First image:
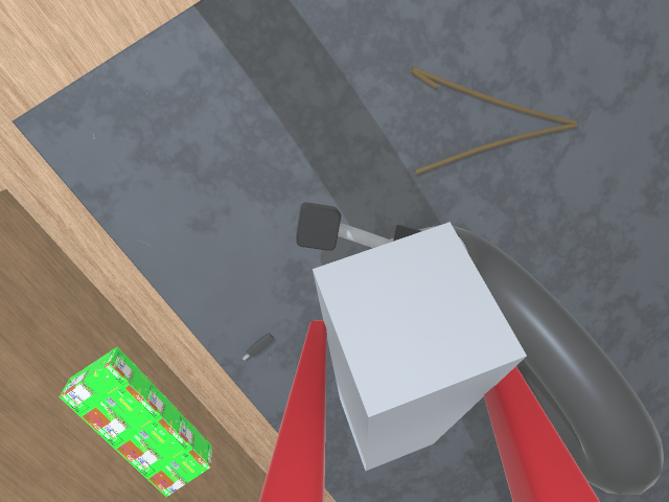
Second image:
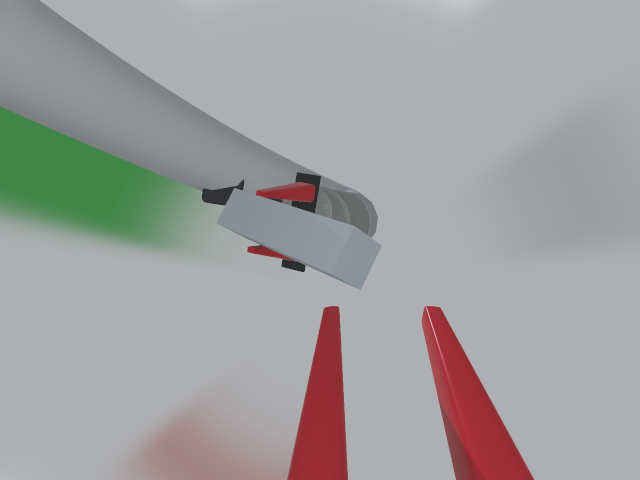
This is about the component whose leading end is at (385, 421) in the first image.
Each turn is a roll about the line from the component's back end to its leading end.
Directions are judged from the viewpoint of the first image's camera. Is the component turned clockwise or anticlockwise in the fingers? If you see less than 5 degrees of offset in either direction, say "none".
anticlockwise
